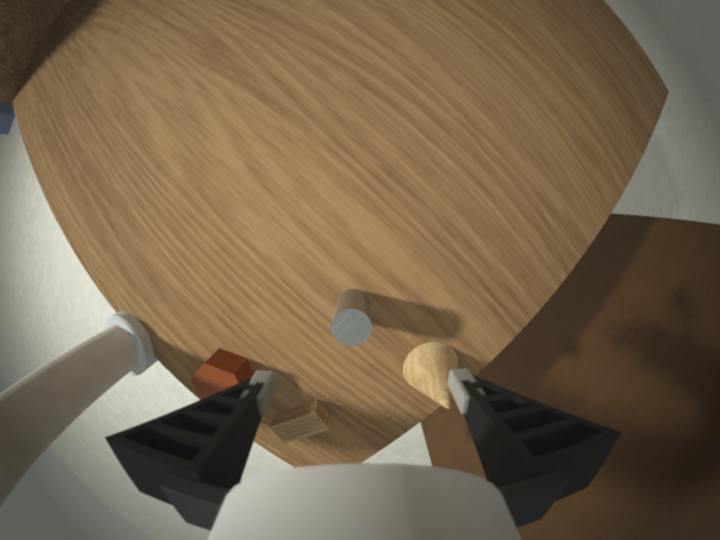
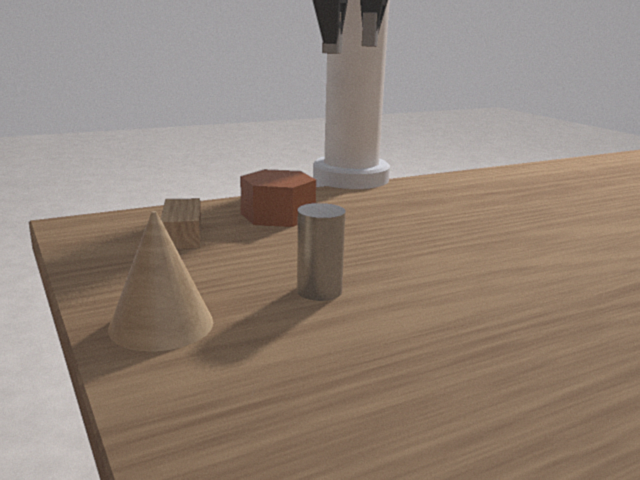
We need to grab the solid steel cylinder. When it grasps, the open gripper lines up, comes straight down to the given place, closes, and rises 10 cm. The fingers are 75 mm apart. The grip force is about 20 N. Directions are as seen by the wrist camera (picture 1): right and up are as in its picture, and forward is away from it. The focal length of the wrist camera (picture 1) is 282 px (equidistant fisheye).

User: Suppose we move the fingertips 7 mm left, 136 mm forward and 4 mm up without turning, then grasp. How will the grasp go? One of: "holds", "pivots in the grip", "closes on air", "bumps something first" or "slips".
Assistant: holds

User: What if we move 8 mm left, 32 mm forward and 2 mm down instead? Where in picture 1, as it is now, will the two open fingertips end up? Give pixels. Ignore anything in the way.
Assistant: (280, 360) and (417, 360)

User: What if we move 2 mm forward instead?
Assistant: (278, 377) and (446, 375)

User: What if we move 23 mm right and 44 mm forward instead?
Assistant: (336, 352) and (462, 348)

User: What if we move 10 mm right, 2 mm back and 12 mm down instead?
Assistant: (300, 407) and (468, 402)

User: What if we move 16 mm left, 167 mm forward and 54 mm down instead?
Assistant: (310, 367) and (381, 367)

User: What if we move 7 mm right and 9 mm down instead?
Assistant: (292, 398) and (460, 394)

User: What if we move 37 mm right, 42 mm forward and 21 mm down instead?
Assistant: (360, 387) and (481, 379)

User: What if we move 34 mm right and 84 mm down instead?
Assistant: (354, 512) and (485, 497)
